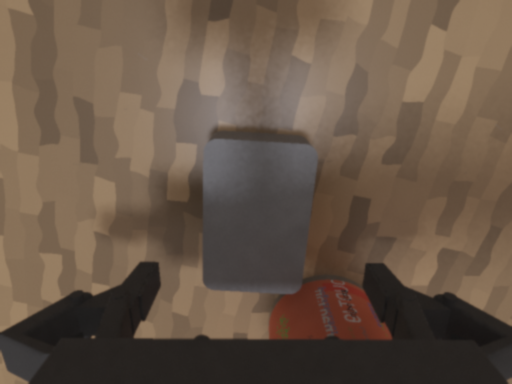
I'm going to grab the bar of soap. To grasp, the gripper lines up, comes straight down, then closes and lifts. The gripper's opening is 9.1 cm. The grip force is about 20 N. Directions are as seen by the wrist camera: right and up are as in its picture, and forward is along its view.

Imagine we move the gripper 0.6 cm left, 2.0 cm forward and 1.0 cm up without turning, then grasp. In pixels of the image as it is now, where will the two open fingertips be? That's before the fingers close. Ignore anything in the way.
(160, 244) and (338, 245)

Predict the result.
It's held firmly, and lifts cleanly.
